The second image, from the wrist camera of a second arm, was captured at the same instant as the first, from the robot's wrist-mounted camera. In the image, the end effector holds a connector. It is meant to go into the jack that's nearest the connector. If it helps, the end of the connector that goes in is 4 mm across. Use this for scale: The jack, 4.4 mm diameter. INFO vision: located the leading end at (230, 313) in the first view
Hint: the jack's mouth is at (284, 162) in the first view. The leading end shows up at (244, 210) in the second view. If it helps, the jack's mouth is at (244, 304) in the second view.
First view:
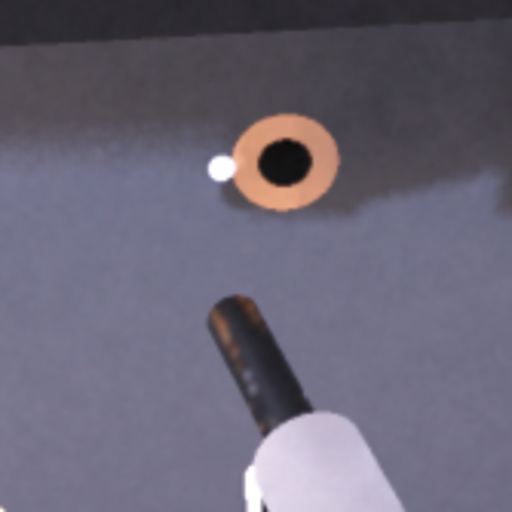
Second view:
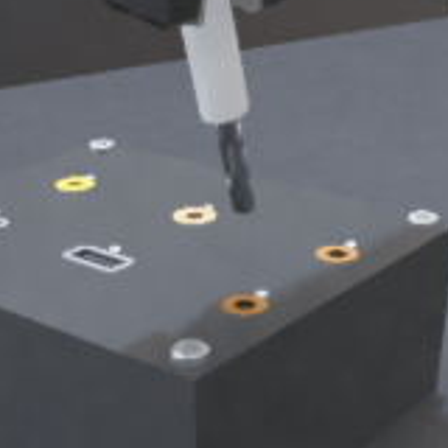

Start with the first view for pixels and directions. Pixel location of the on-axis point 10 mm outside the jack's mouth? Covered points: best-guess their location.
(291, 230)
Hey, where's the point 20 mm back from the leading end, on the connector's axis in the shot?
(317, 477)
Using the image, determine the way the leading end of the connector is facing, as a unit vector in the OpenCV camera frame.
[-0.25, -0.66, 0.71]
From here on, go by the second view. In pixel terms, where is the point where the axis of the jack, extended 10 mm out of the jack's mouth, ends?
(244, 250)
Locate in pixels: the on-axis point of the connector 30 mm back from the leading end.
(209, 34)
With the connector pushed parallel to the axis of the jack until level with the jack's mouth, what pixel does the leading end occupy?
(244, 290)
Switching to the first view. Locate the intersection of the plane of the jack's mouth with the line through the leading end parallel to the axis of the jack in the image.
(224, 208)
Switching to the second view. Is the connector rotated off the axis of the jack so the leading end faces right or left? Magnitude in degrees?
right, 10°
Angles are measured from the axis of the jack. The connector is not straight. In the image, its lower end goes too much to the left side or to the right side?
right
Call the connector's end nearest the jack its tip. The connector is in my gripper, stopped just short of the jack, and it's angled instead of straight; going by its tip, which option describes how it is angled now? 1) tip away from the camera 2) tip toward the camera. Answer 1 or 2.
1
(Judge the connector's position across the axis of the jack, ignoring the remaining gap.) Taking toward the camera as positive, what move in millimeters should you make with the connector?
6.2 mm
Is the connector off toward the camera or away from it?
away
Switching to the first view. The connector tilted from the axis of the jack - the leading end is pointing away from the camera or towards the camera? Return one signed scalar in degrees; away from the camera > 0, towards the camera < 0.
-2
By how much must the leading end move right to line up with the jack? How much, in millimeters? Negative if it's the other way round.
5.1
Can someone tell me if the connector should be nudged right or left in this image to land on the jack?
It should be nudged right.
